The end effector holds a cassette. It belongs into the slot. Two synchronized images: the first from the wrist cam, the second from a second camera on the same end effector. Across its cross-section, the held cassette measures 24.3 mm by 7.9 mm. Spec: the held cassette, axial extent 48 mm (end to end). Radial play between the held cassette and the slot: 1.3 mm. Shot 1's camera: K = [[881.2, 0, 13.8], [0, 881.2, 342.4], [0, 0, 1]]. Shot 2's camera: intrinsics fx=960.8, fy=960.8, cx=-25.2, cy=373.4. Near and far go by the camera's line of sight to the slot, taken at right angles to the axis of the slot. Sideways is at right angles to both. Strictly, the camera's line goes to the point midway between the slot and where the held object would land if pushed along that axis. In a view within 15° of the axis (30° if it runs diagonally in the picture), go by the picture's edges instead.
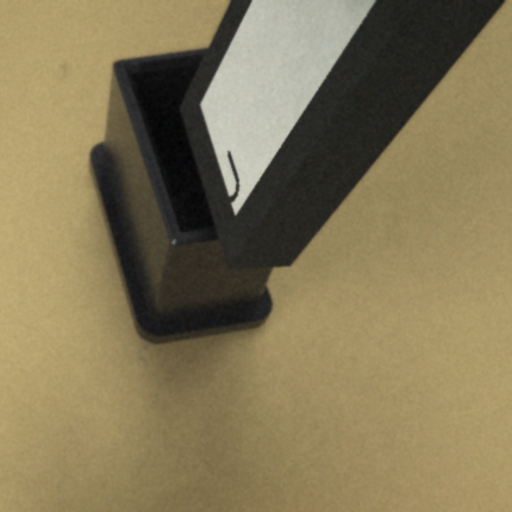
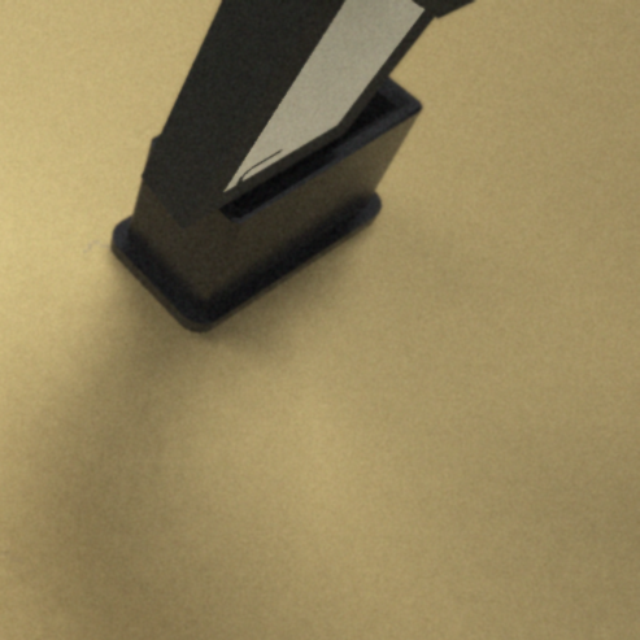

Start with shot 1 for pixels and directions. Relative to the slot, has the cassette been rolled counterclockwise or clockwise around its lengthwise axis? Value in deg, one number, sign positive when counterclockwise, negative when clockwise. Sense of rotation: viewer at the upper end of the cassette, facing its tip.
-2
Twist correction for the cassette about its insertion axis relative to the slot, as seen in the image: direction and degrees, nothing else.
counterclockwise 2°
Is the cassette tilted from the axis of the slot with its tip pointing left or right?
Left
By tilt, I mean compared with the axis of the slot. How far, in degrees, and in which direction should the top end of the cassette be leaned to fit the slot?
10° to the left
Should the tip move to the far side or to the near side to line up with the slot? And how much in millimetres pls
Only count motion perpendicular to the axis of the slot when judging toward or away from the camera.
Far side, 7.6 mm
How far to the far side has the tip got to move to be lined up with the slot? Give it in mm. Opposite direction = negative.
7.6
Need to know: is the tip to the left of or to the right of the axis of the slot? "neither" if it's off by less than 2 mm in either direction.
Right
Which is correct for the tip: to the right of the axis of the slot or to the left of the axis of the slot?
Right
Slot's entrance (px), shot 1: [197, 136]
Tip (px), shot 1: [232, 184]
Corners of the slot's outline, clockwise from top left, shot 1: [132, 68], [207, 58], [270, 213], [186, 225]
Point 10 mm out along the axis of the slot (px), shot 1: [211, 78]
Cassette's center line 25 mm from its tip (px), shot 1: [330, 24]
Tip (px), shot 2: [243, 155]
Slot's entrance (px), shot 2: [290, 121]
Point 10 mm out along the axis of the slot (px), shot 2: [317, 57]
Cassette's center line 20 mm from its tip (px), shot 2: [314, 43]
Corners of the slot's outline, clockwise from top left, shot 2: [176, 142], [337, 50], [400, 101], [237, 200]
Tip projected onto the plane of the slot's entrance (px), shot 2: [240, 163]
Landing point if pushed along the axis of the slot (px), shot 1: [229, 191]
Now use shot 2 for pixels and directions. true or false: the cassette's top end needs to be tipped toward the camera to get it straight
false
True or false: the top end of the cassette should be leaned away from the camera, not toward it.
True
